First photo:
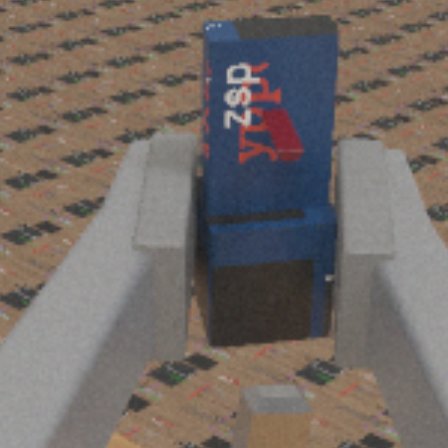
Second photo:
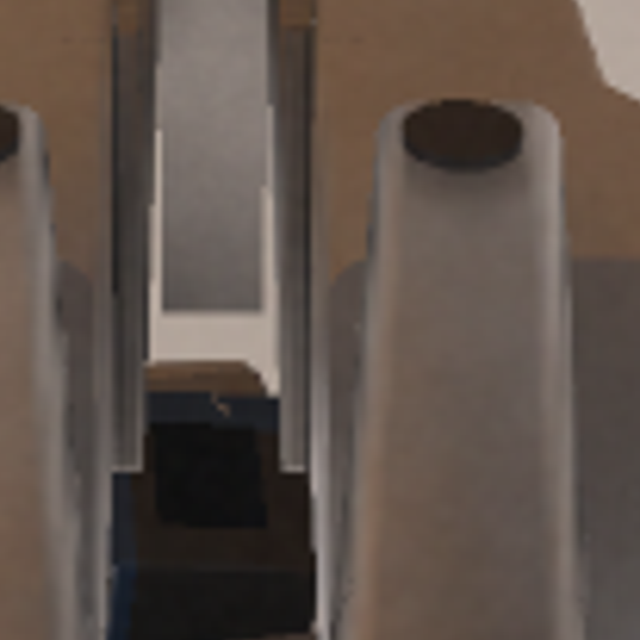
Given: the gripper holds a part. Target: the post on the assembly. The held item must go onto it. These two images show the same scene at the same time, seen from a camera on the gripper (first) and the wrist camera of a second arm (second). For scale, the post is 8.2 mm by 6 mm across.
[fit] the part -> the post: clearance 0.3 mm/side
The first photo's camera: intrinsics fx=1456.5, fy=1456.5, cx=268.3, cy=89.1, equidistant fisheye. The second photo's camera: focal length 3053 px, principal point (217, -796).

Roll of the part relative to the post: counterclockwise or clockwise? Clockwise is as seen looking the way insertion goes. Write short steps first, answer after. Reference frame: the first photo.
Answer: Across its leading end, its midline runs from (200, 319) to (319, 308)
Matched to the post, that would run from (201, 321) to (318, 305)
So it's rolled about 4° clockwise
So: Clockwise
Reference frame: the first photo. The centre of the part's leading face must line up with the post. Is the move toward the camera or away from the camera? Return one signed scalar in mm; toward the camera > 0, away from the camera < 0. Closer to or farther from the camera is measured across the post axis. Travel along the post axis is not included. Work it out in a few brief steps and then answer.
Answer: The first photo: leading end at (260, 313), post at (278, 391)
The second photo: leading end at (208, 474), post at (213, 277)
Let g be the gap along the axis, d the offset away from the first photo's camera, and s the offset to the right in the first photo
s ≈ -4.0 mm
In the first photo it looks 9.2 mm out along the axis: 0.86 g + 0.51 d + 0.01 s = 9.2
In the second photo it looks -0.4 mm across the axis (right is positive): 0.93 d - 0.36 s = -0.4
Solving: g = 11.9 mm, d = -2.0 mm
So: -2.0
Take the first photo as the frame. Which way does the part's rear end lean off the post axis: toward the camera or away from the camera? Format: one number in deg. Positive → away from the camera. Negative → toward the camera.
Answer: -9
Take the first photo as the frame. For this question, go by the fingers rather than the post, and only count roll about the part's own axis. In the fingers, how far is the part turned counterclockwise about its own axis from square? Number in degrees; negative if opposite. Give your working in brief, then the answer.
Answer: Across its leading end, its midline runs from (200, 319) to (319, 308)
Square in the fingers, that would run from (200, 311) to (321, 315)
So it's rolled about 13° counterclockwise
So: 13
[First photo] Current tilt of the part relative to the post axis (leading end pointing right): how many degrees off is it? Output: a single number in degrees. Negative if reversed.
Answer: 6
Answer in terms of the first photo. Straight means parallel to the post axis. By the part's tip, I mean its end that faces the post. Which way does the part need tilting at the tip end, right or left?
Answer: Left
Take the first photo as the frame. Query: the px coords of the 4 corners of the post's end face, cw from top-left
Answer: (256, 385), (294, 384), (301, 397), (262, 397)
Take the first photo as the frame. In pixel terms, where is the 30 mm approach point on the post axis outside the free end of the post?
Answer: (317, 181)
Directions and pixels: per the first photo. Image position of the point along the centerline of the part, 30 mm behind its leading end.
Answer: (268, 101)
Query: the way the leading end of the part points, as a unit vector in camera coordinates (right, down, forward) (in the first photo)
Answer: [-0.03, 0.89, 0.46]
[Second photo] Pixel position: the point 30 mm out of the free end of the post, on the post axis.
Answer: (213, 613)
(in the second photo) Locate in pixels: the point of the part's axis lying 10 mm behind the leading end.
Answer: (191, 605)
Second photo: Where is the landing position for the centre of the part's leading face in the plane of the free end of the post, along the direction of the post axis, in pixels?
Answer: (207, 335)
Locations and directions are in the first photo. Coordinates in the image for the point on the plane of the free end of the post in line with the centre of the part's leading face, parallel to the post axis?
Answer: (247, 393)
